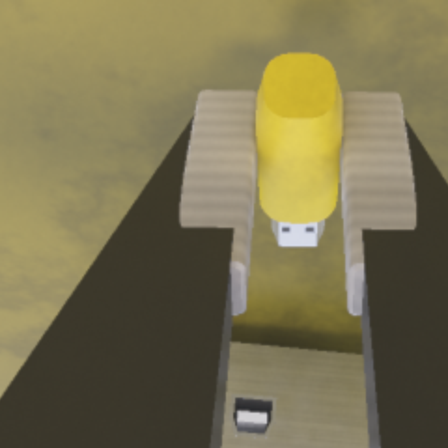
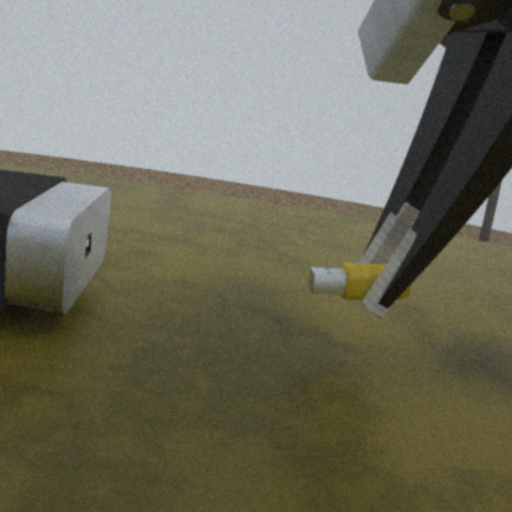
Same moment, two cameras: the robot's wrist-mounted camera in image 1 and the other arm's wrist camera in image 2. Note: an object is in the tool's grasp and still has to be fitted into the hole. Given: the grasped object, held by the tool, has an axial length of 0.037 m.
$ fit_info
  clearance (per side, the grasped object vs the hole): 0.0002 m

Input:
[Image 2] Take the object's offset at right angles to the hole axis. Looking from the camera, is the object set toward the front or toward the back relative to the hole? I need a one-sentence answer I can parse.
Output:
It is set toward the front.
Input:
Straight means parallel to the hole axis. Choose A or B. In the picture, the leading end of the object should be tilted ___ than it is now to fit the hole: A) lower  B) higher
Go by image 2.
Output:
B
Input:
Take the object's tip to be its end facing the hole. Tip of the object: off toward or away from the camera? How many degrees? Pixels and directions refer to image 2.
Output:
Toward, 3°
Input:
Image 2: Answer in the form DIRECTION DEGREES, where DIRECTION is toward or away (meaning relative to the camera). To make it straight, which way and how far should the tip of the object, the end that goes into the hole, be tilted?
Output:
away 3
